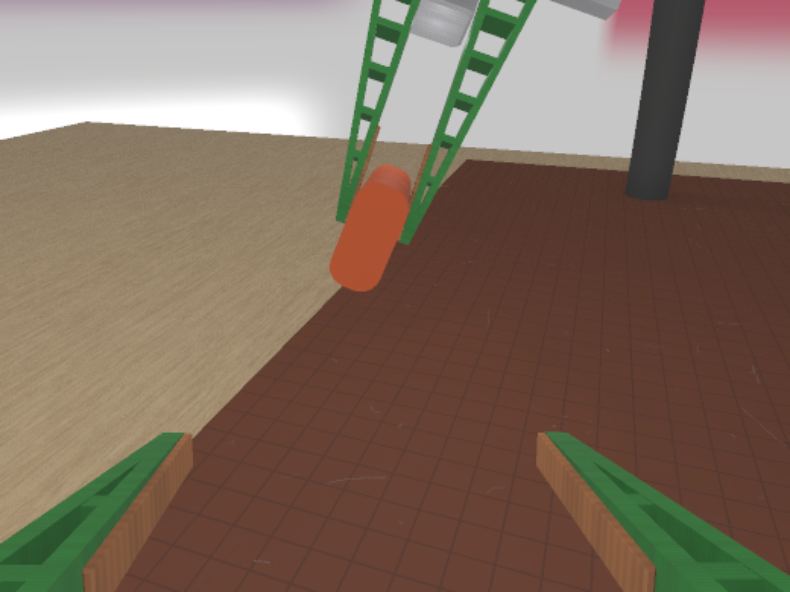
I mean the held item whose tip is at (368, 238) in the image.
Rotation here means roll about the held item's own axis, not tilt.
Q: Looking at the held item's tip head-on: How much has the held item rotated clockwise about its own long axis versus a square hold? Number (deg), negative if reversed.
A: 3.4
